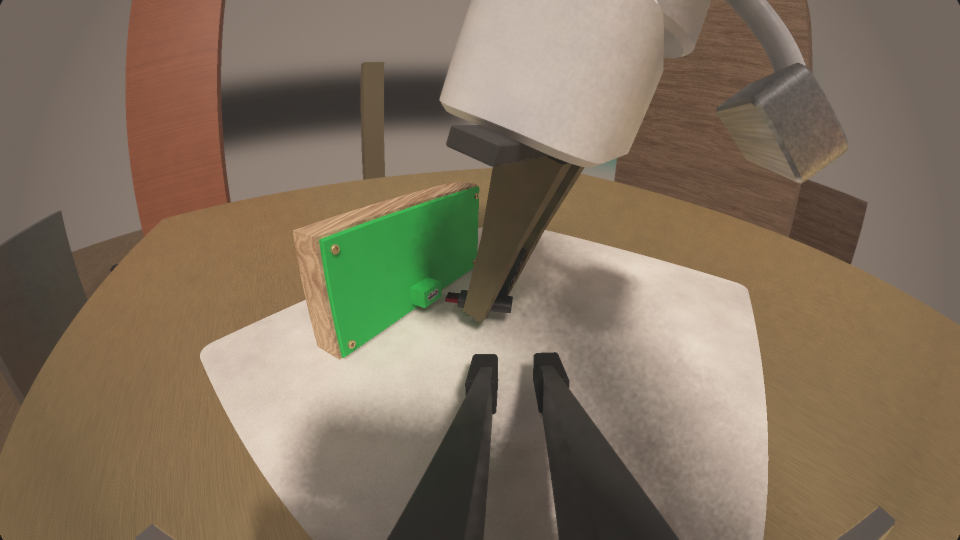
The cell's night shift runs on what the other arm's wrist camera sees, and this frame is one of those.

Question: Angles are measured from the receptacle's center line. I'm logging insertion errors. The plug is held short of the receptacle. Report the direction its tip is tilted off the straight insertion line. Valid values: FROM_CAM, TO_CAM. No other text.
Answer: TO_CAM
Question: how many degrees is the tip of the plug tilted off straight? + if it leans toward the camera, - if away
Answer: +17.7°
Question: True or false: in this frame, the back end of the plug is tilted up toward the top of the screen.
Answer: True
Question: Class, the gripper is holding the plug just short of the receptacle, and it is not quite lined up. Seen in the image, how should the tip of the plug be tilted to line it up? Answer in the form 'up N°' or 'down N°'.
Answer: up 10.3°
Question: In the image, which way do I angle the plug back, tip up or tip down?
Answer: Tip up
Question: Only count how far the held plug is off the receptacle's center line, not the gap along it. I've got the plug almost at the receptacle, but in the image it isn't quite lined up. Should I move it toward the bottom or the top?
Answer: bottom
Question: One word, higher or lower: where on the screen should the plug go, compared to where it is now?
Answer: lower
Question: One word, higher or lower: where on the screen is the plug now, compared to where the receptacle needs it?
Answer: higher
